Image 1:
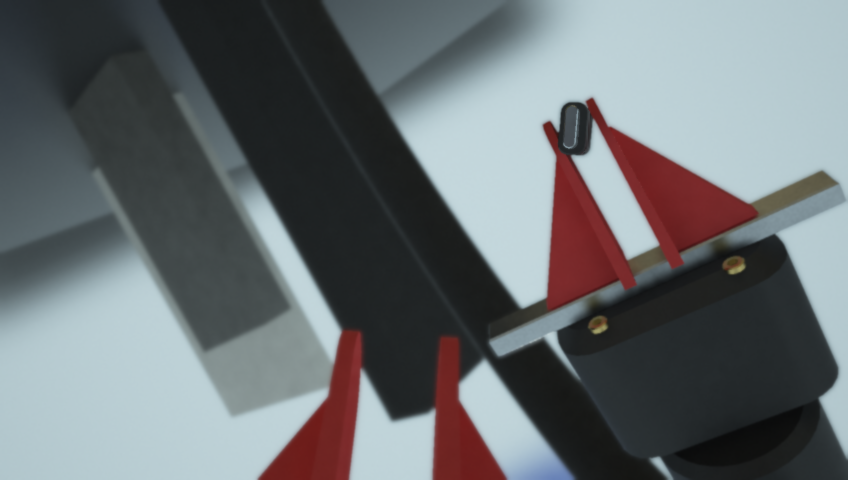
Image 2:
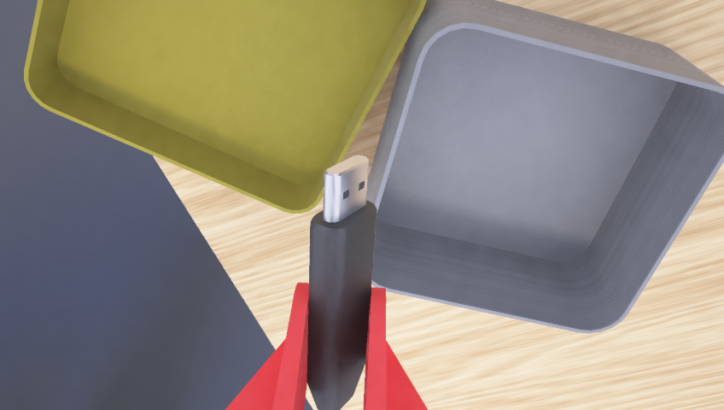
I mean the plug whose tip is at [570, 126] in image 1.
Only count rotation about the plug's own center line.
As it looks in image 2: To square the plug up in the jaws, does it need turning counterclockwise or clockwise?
counterclockwise

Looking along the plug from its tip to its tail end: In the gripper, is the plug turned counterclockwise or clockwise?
clockwise

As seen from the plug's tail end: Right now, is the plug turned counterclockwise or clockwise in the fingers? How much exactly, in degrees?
31.5° counterclockwise

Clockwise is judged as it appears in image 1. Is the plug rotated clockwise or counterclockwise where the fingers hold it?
clockwise

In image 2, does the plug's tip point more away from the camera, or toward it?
toward
